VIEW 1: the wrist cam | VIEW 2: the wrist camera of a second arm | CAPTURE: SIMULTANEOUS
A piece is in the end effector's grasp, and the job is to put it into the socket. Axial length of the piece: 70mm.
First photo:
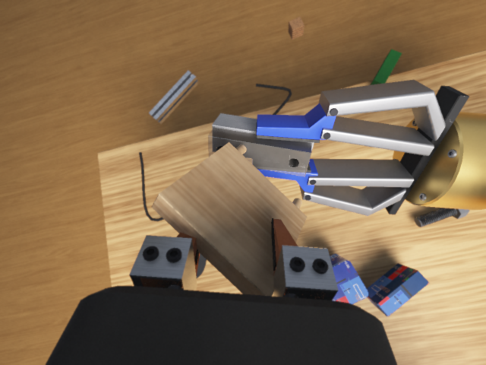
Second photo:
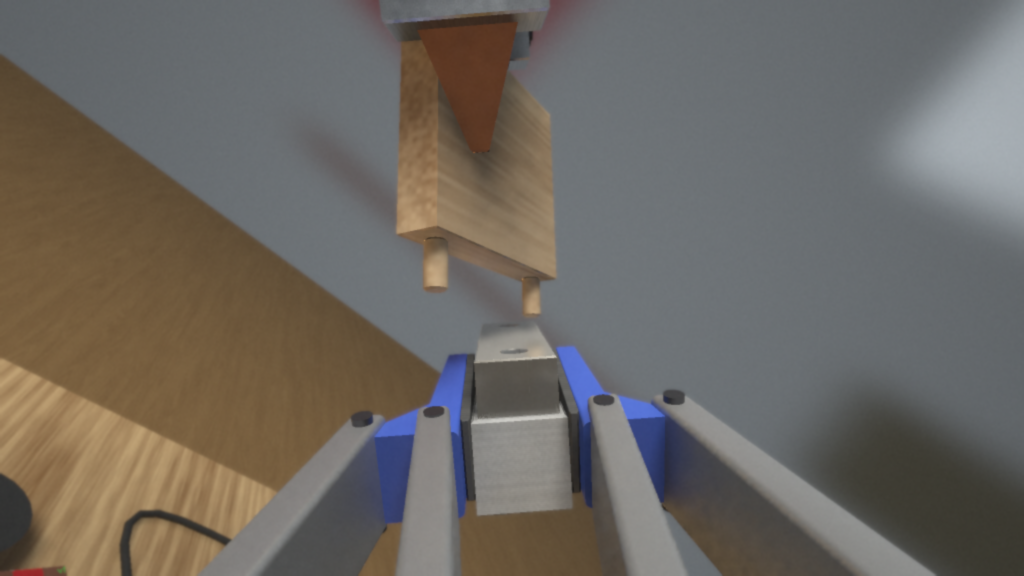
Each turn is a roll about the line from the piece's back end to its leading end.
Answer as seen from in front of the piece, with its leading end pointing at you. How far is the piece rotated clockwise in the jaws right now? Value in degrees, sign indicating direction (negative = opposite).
-31

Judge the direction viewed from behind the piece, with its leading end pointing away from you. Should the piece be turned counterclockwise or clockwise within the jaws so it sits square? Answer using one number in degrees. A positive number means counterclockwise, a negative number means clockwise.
31
